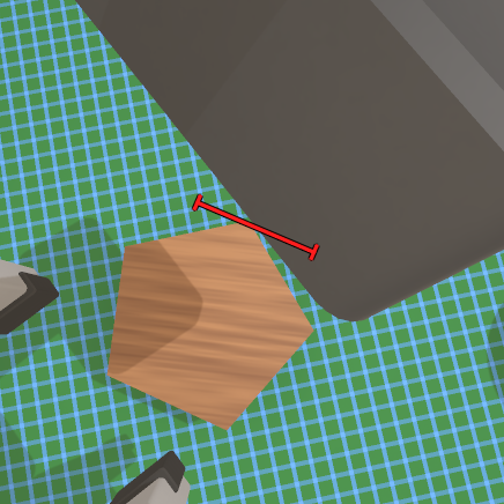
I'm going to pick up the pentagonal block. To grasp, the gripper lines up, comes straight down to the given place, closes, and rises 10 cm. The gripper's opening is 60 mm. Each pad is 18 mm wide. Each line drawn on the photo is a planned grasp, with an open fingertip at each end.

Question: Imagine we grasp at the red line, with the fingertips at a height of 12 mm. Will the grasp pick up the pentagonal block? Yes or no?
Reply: No
